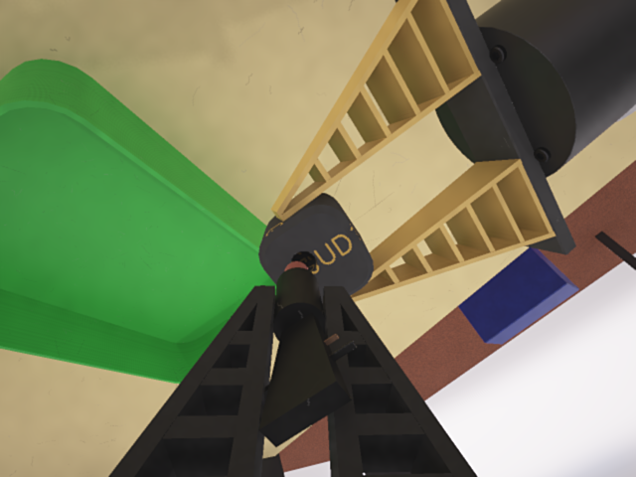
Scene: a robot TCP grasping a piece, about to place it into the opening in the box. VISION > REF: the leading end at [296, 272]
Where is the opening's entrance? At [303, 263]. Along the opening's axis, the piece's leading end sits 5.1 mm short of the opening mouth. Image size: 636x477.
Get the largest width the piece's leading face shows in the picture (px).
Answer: 24 px
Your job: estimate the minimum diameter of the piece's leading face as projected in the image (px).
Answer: 22 px
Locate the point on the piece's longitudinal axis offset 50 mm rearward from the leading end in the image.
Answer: [305, 413]
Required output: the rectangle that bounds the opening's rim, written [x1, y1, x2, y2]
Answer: [290, 251, 316, 275]
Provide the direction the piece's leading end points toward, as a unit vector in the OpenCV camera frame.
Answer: [-0.10, -0.28, 0.95]
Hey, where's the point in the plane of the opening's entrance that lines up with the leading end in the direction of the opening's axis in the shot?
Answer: [296, 264]
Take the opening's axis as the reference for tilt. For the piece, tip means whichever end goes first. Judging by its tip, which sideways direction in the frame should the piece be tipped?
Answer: Right
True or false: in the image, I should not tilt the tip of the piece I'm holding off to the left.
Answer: True
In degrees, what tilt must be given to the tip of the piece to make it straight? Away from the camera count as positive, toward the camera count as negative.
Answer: -2.2°
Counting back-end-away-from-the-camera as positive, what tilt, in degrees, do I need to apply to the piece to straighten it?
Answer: 2.2 degrees
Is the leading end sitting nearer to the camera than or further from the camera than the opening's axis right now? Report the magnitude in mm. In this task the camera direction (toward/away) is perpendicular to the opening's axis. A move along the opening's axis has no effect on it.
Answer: 0 mm
